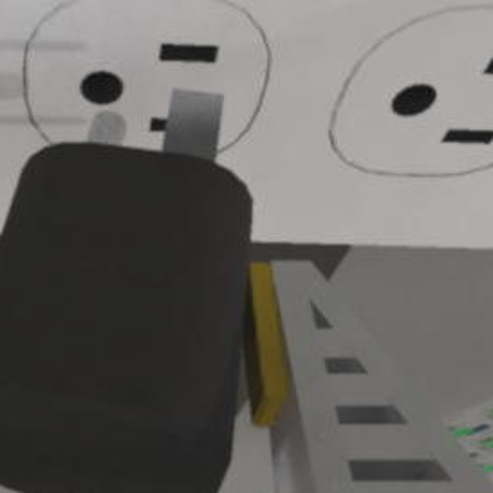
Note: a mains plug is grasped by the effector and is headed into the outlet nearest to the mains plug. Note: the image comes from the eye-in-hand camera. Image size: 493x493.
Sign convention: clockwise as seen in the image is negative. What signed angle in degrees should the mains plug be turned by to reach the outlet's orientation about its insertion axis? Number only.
-2.9
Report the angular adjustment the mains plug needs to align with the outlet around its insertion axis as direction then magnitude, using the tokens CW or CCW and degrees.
CW 2.9
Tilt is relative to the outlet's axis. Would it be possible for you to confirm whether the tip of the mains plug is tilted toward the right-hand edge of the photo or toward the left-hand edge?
It is tilted toward the right-hand edge.
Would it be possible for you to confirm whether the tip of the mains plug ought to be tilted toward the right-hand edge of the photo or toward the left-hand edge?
It ought to be tilted toward the left-hand edge.
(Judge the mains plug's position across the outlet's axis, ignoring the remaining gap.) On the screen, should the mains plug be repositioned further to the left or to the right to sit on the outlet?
It should be repositioned further to the left.
